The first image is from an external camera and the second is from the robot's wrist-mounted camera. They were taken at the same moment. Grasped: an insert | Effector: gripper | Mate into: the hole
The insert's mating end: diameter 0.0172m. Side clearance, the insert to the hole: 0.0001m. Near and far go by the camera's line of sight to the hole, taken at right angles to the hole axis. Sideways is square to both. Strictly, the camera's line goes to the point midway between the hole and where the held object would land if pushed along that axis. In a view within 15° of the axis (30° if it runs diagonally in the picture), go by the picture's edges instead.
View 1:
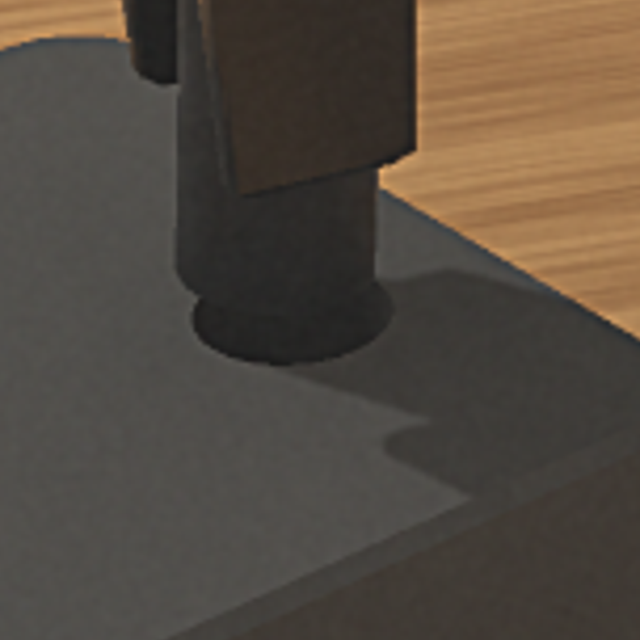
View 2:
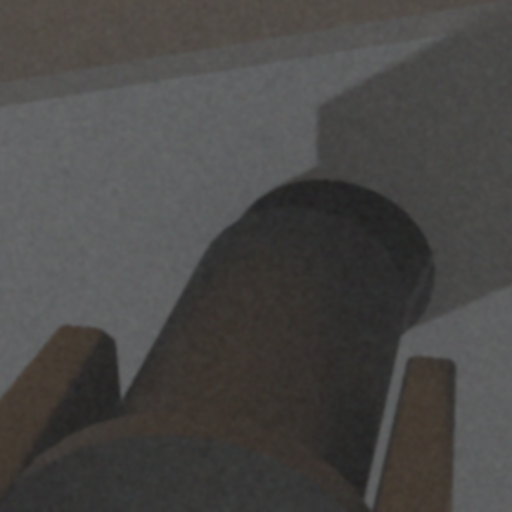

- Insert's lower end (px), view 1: (274, 266)
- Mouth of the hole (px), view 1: (292, 313)
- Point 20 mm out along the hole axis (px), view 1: (276, 108)
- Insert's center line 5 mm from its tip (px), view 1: (276, 215)
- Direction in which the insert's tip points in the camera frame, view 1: [0.01, 0.89, 0.45]
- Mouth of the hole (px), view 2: (331, 268)
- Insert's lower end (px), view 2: (300, 301)
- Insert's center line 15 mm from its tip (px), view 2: (257, 415)
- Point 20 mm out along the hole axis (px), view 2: (272, 435)
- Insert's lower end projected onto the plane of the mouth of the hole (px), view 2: (310, 273)
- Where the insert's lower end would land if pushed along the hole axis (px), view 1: (277, 305)
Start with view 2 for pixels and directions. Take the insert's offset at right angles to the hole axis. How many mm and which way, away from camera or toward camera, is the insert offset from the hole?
1.1 mm away from the camera.
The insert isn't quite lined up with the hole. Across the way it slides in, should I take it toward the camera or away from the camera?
toward
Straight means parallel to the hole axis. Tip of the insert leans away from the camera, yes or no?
Yes
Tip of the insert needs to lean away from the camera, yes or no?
No
